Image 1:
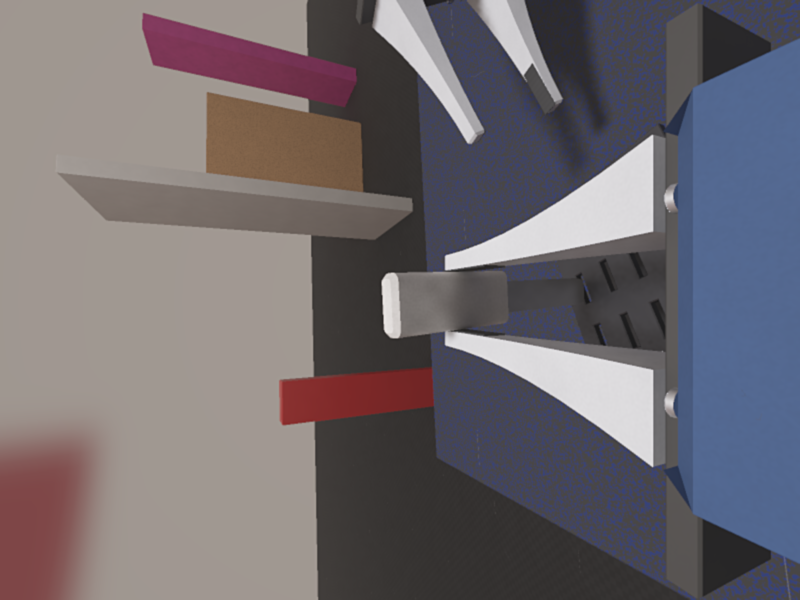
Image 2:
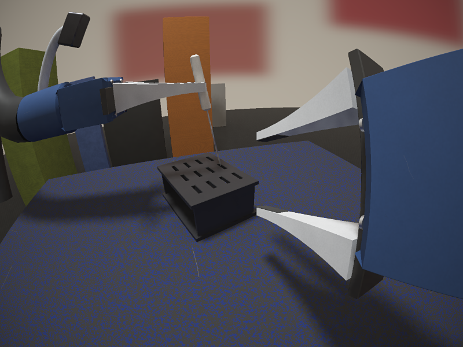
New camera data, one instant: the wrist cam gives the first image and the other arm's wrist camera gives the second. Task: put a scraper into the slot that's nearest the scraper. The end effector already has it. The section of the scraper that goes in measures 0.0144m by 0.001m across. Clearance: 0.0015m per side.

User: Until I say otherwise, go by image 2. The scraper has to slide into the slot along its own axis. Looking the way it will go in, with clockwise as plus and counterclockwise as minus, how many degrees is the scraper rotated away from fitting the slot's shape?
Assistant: +23°
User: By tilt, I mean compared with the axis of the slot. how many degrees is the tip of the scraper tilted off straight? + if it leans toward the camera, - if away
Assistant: +2°
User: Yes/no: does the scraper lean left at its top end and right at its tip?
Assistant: yes
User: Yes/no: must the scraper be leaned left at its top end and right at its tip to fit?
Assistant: no
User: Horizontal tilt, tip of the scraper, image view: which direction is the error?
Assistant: Right
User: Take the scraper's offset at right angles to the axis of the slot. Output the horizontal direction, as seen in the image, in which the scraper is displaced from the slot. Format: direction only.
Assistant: left
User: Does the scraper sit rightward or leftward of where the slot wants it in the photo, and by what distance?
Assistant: Leftward, 2.2 mm
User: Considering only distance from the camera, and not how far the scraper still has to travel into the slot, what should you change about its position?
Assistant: Move it closer to the camera
